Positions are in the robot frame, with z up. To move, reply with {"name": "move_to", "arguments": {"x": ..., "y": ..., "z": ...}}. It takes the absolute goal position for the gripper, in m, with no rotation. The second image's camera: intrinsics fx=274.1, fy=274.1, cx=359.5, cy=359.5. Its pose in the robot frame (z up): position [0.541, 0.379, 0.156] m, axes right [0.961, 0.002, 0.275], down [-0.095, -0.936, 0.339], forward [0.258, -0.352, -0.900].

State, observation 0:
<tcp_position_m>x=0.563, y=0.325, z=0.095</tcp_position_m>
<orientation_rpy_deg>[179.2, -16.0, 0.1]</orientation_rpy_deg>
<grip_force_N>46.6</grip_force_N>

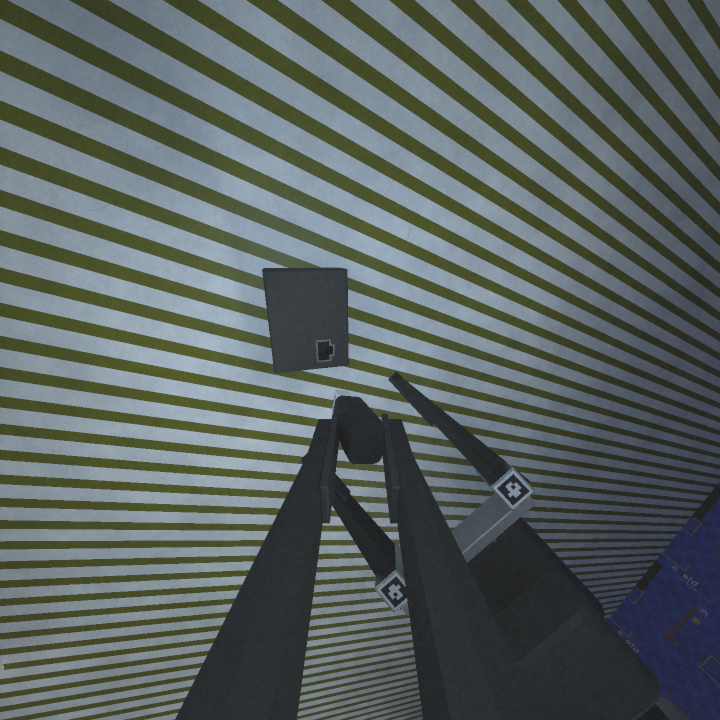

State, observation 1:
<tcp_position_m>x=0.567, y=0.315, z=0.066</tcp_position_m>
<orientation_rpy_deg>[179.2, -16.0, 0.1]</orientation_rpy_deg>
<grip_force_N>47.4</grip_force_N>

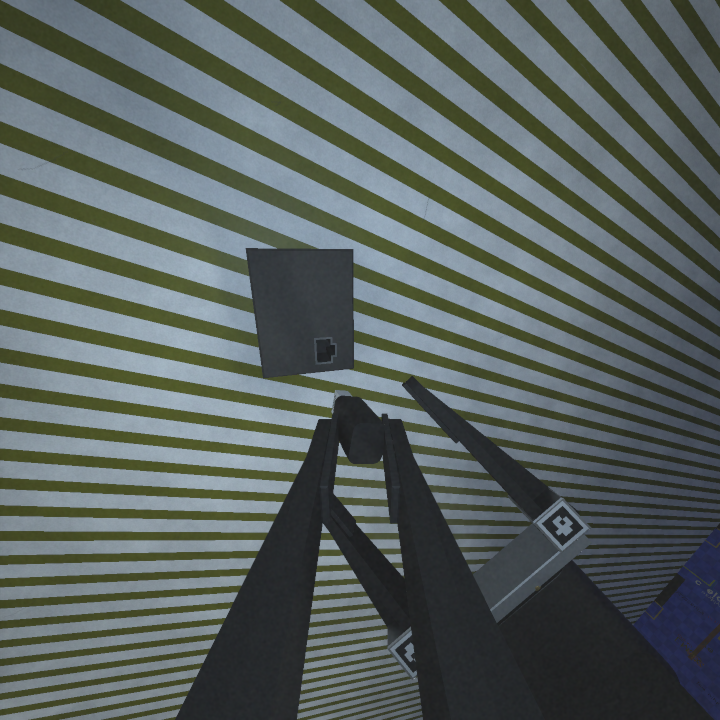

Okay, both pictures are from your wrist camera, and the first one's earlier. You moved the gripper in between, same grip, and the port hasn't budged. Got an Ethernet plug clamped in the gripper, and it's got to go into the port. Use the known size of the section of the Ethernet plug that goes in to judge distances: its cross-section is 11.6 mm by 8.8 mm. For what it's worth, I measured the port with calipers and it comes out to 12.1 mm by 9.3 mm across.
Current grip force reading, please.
47.4 N
